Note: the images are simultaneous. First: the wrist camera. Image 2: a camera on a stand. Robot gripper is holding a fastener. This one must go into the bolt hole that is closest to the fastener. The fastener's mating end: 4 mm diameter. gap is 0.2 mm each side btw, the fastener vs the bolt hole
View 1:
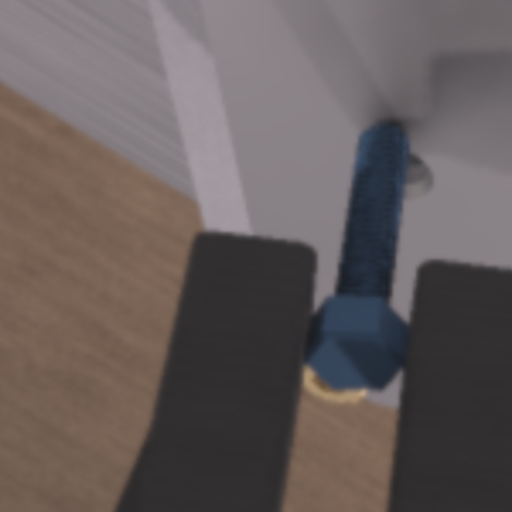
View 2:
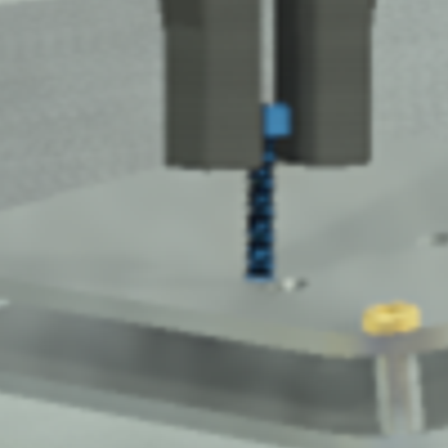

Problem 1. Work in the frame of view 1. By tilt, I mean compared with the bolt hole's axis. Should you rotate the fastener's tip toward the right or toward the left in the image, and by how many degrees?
Toward the right, 9°
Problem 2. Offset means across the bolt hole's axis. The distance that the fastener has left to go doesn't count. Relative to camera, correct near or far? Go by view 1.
Far
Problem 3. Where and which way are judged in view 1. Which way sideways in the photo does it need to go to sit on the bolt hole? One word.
right
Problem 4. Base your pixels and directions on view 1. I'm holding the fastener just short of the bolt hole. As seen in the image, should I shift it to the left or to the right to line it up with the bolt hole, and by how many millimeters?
To the right, 1.6 mm
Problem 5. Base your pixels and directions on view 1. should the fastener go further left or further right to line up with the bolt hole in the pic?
further right
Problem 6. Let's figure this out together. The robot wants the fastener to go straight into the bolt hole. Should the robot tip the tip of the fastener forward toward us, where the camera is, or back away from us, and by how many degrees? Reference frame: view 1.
Forward toward us, 5 degrees.
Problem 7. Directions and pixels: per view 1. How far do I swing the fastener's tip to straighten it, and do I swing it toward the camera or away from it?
5°, toward the camera
